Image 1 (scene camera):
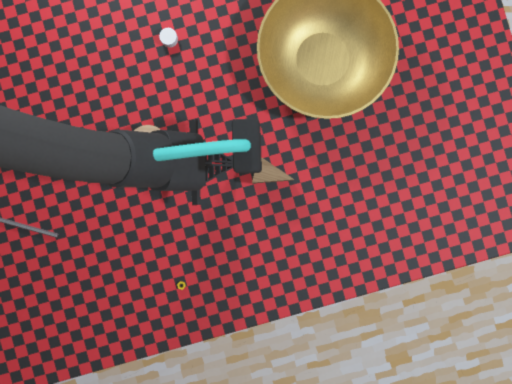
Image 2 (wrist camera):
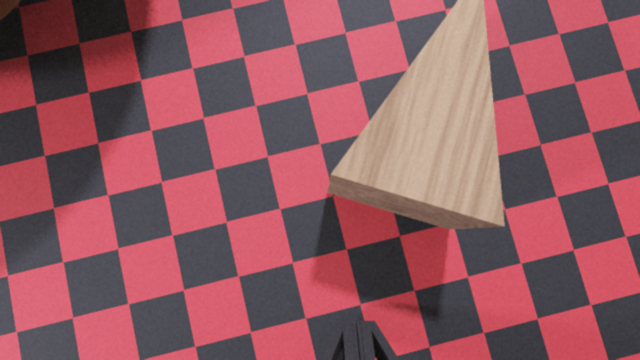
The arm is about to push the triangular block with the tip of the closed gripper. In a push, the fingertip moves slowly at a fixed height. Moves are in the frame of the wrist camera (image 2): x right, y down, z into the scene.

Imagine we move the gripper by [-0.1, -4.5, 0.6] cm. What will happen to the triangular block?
It slides, and turns clockwise by about 25° (seen from above).
